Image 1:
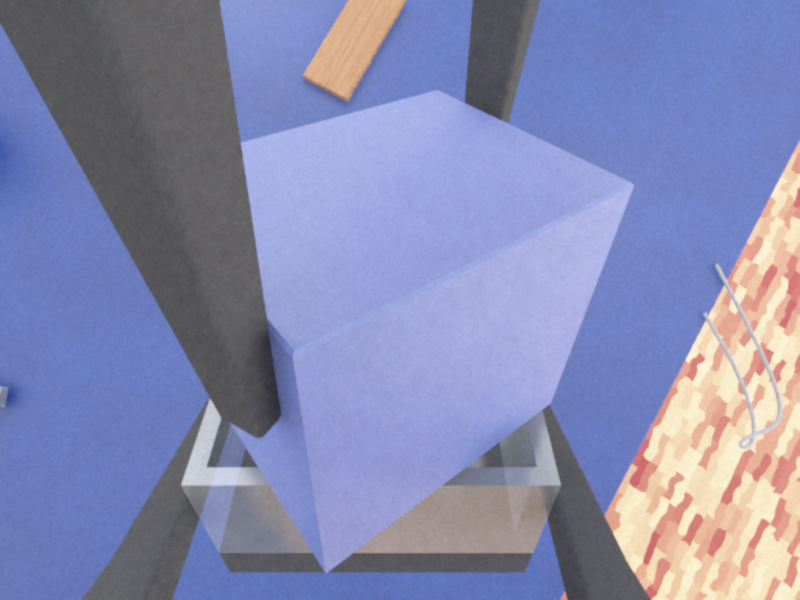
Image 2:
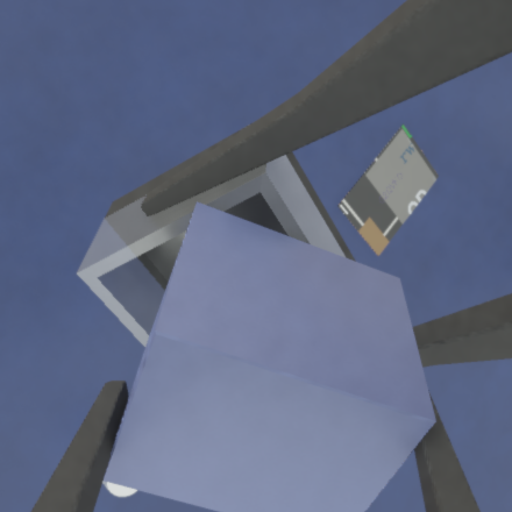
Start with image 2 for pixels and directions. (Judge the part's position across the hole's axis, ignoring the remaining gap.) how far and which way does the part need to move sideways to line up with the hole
7 mm left

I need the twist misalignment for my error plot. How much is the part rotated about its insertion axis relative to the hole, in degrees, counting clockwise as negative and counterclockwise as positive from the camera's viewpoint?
38°

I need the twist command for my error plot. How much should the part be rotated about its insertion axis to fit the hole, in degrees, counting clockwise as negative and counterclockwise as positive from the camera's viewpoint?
-38°

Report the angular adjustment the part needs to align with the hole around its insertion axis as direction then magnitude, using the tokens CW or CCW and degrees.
CW 38

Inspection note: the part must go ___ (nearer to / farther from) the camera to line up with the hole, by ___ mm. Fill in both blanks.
Farther from, 7 mm

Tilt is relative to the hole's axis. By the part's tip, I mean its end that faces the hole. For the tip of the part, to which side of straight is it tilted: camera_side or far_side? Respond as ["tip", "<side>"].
["tip", "far_side"]

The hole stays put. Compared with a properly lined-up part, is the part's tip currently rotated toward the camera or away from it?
The tip is rotated 2° away from the camera.

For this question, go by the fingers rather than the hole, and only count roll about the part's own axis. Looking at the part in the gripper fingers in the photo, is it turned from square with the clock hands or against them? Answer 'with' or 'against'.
with
